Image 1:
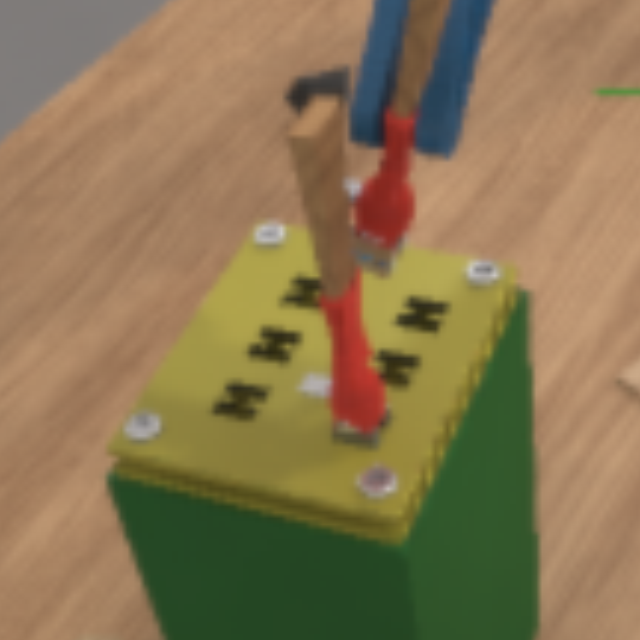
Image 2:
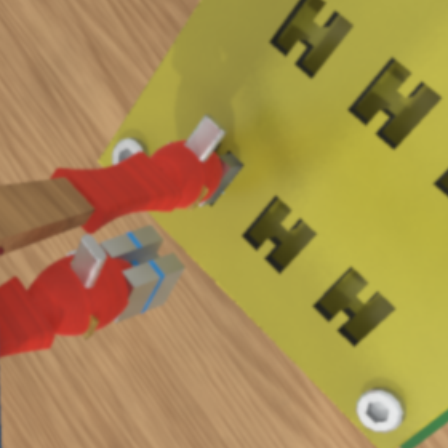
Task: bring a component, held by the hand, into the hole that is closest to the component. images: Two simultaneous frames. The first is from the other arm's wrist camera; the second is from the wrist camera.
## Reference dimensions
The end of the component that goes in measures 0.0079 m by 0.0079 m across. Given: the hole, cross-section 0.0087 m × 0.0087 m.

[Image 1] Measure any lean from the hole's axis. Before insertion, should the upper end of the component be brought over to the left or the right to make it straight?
left
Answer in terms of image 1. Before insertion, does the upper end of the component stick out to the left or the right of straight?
right
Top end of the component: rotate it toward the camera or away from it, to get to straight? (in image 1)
Away
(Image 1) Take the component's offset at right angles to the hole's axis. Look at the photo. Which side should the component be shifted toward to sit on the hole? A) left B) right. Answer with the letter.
B
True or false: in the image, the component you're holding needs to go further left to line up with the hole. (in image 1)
False
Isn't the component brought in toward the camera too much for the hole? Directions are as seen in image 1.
Yes
